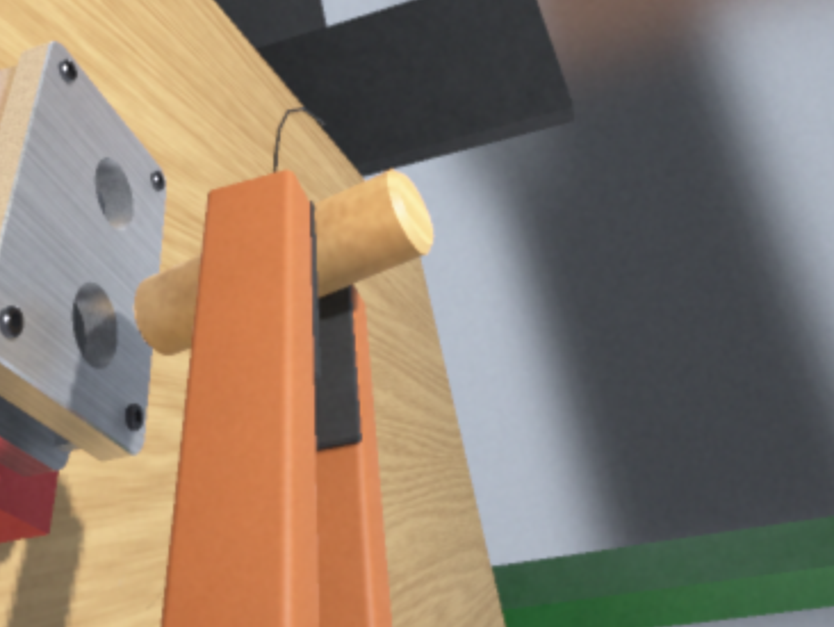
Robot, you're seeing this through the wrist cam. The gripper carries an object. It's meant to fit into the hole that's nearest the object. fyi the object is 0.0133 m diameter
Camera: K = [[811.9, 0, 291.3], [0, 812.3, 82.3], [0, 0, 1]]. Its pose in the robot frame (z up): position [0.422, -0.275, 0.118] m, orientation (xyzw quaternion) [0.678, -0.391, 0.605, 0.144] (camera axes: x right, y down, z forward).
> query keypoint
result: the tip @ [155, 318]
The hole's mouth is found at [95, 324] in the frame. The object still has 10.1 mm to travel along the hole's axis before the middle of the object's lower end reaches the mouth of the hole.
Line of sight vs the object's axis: 56°
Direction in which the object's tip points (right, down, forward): [-0.84, 0.43, 0.33]
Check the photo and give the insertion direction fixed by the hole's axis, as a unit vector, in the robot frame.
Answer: [0.00, 0.00, -1.00]
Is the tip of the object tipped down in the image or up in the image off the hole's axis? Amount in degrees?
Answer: 8° down
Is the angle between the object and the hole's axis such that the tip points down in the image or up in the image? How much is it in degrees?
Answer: 8° down
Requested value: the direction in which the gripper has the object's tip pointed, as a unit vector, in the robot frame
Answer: [-0.04, -0.20, -0.98]
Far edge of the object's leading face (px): [172, 313]
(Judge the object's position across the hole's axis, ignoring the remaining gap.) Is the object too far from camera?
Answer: Yes
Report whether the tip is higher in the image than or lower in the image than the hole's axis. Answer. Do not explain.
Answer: Lower
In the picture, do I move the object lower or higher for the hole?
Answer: Move it higher in the picture.
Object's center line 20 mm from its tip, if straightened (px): [266, 291]
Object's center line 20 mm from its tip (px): [254, 276]
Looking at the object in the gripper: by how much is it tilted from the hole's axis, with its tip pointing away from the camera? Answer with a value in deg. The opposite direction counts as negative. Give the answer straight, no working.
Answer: 8
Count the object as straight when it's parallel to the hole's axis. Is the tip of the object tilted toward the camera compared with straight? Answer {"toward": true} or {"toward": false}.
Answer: {"toward": false}
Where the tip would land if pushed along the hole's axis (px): [101, 331]
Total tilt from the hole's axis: 12°
